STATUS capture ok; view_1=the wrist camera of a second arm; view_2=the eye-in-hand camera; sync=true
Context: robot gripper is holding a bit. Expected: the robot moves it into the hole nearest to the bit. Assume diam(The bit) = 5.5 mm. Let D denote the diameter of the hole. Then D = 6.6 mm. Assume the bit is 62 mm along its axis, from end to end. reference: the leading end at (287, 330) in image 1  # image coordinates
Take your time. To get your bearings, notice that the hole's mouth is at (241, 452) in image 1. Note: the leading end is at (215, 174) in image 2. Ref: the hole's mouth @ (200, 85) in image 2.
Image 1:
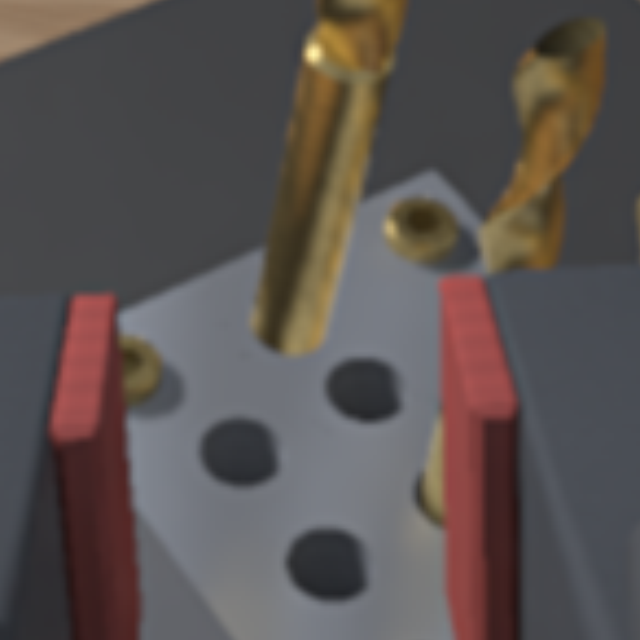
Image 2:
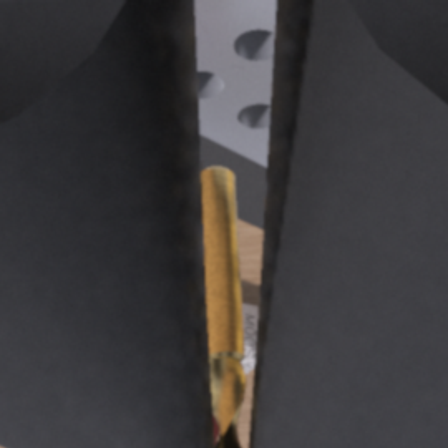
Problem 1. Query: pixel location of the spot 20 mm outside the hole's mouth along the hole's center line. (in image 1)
(260, 279)

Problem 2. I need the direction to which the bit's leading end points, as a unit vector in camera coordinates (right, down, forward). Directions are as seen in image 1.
[-0.11, 0.64, 0.76]

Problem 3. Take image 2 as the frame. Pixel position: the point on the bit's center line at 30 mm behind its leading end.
(225, 377)

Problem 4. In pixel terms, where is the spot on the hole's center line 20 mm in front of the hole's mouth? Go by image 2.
(198, 212)

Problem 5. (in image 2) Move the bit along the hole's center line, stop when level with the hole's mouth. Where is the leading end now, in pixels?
(216, 82)

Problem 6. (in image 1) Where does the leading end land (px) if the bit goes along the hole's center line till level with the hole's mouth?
(271, 452)

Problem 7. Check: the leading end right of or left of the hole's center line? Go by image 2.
Right

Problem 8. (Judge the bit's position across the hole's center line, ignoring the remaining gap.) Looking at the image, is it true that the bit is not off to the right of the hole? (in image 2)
No

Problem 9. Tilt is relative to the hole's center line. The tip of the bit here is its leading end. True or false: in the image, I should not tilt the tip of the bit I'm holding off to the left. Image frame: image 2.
True
